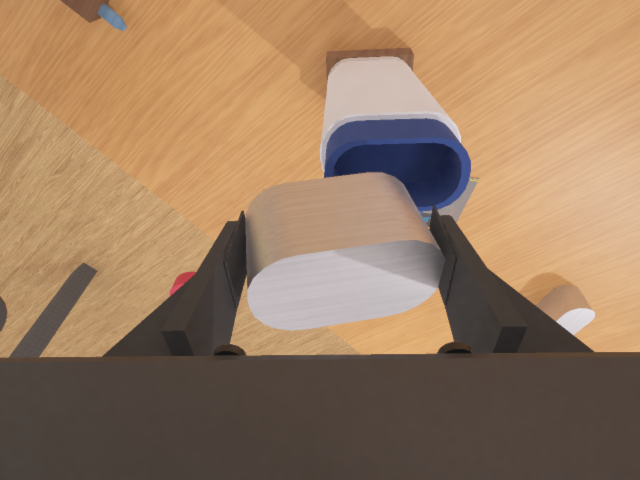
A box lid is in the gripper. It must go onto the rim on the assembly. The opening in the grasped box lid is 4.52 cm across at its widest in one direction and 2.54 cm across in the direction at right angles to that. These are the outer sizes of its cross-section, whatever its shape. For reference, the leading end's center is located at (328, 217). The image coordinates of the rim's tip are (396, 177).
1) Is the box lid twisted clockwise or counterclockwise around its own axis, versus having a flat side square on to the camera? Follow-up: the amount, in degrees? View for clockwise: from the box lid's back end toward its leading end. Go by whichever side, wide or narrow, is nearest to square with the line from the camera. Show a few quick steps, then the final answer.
Across its leading end, its midline runs from (246, 228) to (407, 206)
Square to the camera, that would run from (250, 239) to (408, 194)
So it's rolled about 11° clockwise
Final answer: Clockwise, 11°
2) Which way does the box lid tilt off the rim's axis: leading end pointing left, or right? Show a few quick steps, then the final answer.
Leading end at (328, 217)
20 mm back along its center line: (342, 267)
If it were straight, that would be at (326, 259)
The difference has a component of 14.0 px right
At about 3.97 px/mm, that's 14.0 / 3.97 = 3.5 mm
Its back end leans asin(3.5 / 20) = 10° that way, so its leading end points left
Final answer: Left
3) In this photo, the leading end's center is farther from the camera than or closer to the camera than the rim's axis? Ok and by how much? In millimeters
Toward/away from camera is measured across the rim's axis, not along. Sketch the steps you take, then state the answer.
Leading end at (328, 217), rim at (396, 177)
Gap along the axis ≈ 10.7 mm
Pushed straight on, it lands at (329, 199)
Its miss has a component of 13.9 px farther from the camera
Scale that way ≈ 2.91 px/mm
Offset = 13.9 / 2.91 = 4.8 mm
Final answer: Farther, 4.8 mm
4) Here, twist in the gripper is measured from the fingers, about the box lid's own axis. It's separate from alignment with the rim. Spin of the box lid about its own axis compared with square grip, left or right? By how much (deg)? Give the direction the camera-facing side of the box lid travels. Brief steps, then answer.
Across its leading end, its midline runs from (246, 228) to (407, 206)
Square in the fingers, that would run from (246, 229) to (407, 205)
So it's rolled about 1° right
Final answer: Right, 1°
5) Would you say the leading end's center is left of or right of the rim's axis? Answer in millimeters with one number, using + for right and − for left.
-21.1
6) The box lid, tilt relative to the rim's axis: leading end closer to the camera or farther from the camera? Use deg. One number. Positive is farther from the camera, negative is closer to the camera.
-11
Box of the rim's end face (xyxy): [323, 137, 470, 212]
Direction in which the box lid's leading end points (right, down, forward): [-0.16, -0.68, 0.72]
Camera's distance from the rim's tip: 11.7 cm
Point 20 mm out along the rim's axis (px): (405, 210)
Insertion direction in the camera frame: [0.04, -0.57, 0.82]
